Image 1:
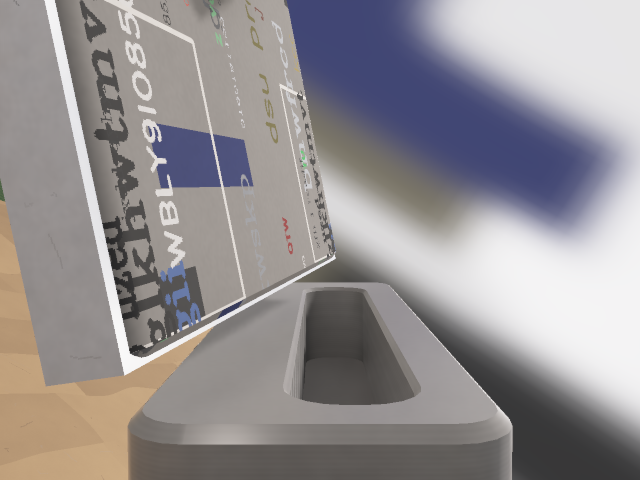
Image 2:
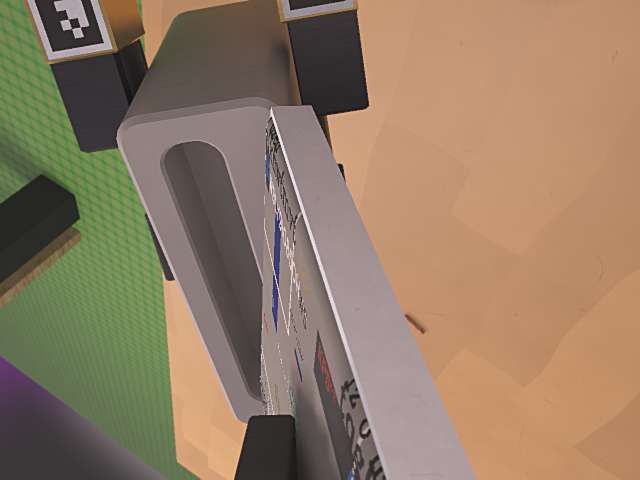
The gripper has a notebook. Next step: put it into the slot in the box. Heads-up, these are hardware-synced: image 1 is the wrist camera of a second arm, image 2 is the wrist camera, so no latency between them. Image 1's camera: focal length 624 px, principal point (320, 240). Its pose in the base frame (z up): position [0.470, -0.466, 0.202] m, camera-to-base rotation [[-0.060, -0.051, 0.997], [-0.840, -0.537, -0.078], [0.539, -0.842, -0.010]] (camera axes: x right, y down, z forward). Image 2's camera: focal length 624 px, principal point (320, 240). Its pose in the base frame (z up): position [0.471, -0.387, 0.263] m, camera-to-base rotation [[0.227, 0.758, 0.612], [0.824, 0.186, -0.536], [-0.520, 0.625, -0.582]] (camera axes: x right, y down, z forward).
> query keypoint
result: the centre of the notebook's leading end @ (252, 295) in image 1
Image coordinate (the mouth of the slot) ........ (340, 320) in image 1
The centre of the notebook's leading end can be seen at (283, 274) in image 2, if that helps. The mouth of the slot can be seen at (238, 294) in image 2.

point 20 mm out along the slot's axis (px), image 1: (340, 200)
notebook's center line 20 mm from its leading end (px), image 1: (225, 164)
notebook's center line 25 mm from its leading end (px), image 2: (302, 354)
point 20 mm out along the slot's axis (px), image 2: (230, 356)
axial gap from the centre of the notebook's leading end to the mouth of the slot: 6 mm
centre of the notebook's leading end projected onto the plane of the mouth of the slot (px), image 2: (284, 259)
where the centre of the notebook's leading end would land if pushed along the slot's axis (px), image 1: (252, 332)
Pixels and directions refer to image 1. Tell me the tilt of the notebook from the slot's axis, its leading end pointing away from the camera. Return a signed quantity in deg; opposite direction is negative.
-1
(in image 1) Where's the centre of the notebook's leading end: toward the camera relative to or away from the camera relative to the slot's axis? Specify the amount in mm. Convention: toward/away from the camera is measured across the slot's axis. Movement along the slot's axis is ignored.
9 mm toward
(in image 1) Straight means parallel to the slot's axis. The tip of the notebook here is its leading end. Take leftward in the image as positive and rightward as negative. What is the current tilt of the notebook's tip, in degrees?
-11°
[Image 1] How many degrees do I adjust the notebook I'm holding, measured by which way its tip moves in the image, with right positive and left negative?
-11°
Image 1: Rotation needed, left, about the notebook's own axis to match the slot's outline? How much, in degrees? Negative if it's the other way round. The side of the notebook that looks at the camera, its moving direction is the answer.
-14
